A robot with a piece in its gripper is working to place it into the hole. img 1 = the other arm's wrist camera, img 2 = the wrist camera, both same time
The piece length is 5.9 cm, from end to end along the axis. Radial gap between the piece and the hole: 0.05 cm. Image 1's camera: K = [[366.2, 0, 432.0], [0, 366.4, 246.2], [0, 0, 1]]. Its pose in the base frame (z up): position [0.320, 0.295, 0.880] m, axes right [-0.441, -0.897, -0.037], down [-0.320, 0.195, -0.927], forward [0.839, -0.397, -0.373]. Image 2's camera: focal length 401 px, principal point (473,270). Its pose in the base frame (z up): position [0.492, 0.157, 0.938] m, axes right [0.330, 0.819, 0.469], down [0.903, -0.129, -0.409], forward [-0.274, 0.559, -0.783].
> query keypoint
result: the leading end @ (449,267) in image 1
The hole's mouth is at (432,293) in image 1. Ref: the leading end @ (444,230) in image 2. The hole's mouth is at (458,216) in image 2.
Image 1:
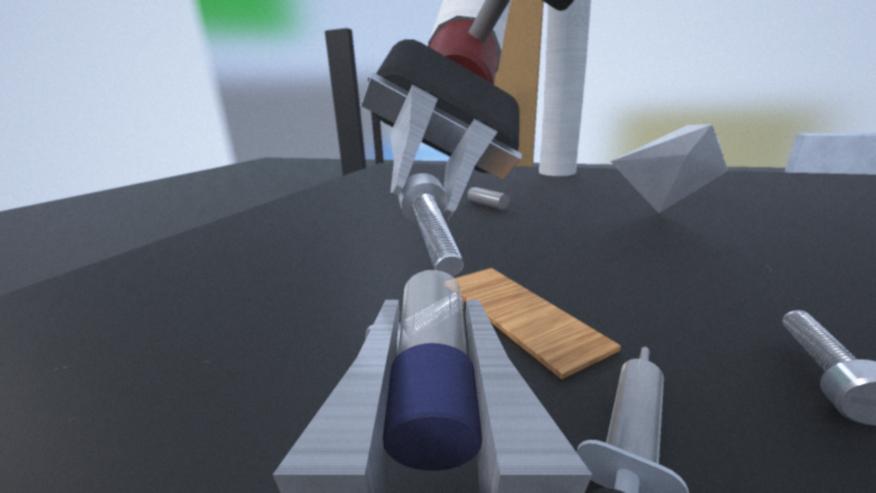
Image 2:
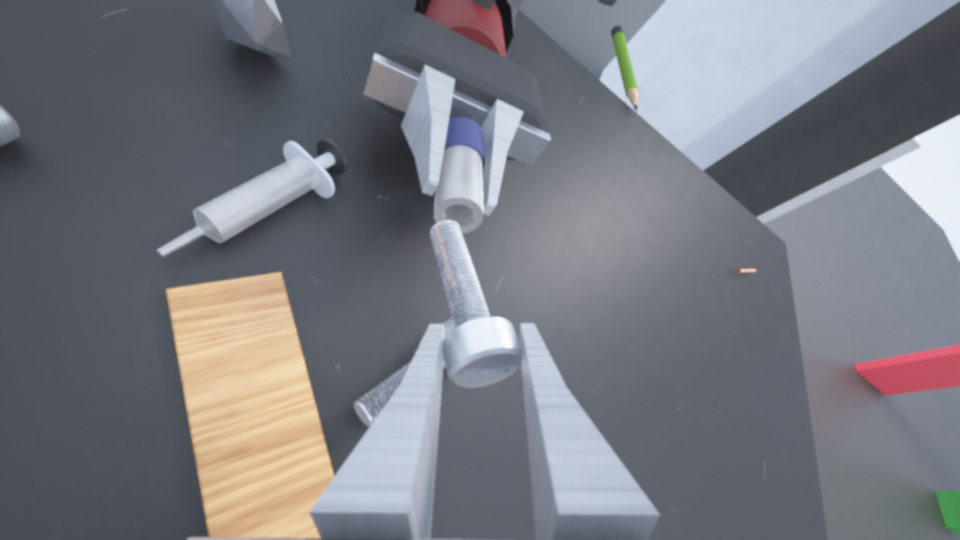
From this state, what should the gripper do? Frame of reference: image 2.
Tilt the piece's back end 14° to the left, pivoting on its leading end. Move the piece 5 mm to the right and 5 mm further from the camera. Then guide it straight in.
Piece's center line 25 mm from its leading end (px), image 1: (434,230)
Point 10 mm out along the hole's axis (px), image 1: (432,276)
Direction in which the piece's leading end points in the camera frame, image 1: [0.22, 0.60, -0.77]
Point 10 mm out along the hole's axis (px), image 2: (458,234)
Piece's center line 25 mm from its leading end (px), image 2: (460,281)
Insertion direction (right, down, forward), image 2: [-0.01, -0.78, 0.62]
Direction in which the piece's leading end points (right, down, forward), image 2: [-0.26, -0.76, 0.60]
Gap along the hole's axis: 13 mm
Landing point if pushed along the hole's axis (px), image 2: (446,207)
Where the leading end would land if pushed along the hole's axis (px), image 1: (451,288)
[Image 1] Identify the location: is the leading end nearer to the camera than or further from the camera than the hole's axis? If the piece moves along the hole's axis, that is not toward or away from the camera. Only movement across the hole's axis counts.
Nearer
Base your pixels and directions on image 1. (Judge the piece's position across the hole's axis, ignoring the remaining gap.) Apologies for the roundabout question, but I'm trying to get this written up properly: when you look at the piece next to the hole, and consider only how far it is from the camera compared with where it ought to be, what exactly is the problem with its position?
It's too close to the camera
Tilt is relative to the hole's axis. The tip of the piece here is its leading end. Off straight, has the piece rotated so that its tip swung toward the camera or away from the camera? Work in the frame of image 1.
Away from the camera
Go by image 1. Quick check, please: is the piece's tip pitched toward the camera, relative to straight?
No
